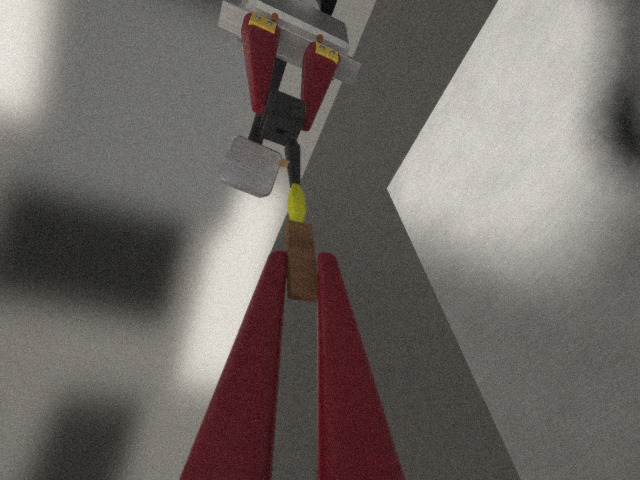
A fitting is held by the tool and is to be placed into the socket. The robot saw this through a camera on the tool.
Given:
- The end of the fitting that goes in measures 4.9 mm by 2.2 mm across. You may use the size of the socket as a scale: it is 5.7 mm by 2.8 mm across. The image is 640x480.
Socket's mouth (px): x=281, y=131
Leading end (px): x=291, y=141
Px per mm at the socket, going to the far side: 1.8
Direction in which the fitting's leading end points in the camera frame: [-0.09, -0.76, 0.65]
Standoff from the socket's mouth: 0.0107 m
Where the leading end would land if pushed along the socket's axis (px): x=292, y=129
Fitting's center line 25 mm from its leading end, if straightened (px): x=288, y=173
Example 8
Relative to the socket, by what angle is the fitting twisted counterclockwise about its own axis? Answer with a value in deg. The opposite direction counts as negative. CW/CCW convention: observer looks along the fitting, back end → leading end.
1
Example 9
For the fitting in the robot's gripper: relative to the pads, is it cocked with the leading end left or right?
Left
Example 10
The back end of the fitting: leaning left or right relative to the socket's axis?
Right
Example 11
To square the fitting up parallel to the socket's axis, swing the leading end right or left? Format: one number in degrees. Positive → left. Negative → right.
-6
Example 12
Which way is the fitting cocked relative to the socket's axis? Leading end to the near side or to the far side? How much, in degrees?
1° to the near side
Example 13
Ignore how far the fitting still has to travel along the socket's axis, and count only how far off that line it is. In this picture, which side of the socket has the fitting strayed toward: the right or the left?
It has strayed toward the right.
